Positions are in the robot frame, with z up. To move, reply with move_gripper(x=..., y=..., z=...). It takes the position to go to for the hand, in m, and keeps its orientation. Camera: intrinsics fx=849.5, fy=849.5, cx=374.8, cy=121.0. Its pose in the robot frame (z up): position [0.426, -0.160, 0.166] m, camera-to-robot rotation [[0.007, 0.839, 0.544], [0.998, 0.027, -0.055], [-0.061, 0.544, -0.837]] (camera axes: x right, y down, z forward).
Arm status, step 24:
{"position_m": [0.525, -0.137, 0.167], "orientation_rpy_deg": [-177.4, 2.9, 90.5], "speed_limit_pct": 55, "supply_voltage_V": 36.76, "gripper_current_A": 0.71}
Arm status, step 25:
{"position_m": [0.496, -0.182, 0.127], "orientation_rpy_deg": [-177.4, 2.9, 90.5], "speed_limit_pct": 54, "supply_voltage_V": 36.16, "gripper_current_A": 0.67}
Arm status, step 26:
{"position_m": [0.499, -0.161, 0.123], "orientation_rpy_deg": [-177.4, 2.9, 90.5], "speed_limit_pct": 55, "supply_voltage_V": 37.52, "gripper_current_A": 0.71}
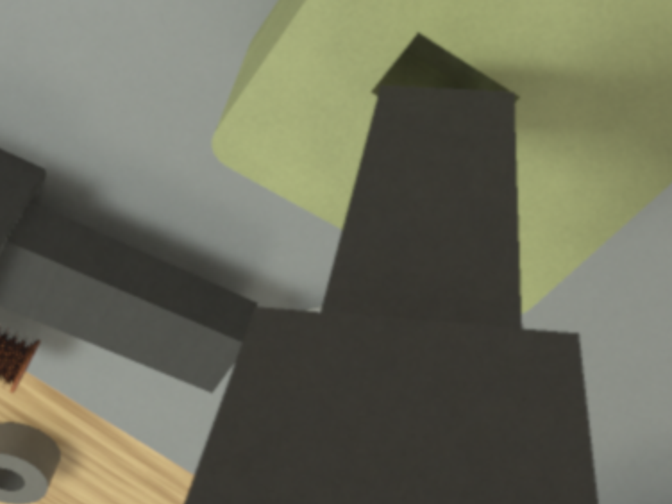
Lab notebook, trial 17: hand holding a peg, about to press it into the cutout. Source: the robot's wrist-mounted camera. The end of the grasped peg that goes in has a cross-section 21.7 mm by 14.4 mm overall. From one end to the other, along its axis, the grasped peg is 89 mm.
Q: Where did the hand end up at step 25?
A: [0.496, -0.182, 0.127]
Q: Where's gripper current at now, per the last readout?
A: 0.71 A
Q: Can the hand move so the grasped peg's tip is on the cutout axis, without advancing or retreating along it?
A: move_gripper(x=0.499, y=-0.161, z=0.123)
